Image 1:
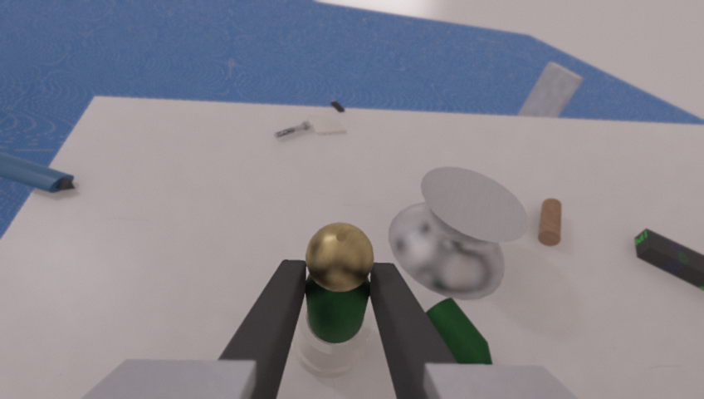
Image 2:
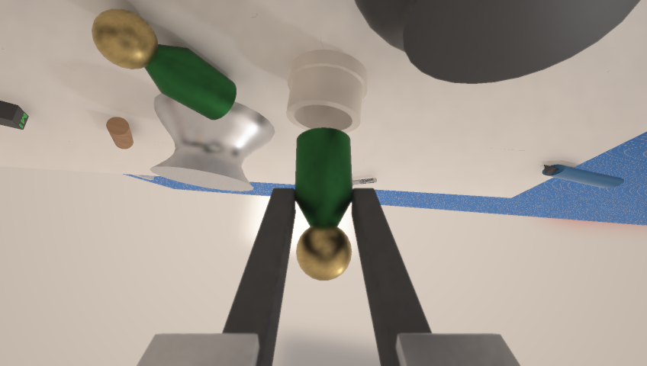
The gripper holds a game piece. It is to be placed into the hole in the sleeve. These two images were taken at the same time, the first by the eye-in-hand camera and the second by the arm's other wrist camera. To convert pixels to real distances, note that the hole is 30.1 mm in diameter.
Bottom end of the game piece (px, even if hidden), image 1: (335, 314)
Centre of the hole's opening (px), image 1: (335, 315)
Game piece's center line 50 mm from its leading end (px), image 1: (339, 258)
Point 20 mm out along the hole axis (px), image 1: (341, 295)
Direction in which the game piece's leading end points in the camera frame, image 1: [-0.07, 0.66, 0.75]
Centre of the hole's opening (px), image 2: (323, 119)
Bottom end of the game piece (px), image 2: (323, 140)
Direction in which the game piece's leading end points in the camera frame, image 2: [0.00, -0.94, 0.34]
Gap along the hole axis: 14 mm
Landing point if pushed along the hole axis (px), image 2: (326, 113)
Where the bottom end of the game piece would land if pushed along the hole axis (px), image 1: (331, 328)
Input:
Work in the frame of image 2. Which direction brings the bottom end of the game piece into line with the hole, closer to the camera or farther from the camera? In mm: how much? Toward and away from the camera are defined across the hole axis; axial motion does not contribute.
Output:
Farther, 7 mm
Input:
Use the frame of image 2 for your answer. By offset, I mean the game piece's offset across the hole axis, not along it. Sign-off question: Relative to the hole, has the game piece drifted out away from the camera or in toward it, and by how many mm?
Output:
In toward the camera, 7 mm
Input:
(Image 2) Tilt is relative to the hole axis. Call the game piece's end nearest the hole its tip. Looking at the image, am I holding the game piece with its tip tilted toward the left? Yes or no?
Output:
Yes
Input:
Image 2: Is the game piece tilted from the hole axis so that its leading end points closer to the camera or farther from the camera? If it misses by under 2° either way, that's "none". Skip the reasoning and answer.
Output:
Farther
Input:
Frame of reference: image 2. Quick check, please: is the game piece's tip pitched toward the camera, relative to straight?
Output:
No
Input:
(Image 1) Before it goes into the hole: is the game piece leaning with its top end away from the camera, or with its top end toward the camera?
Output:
toward
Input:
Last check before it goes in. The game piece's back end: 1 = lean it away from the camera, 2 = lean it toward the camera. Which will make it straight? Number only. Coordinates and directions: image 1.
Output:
1
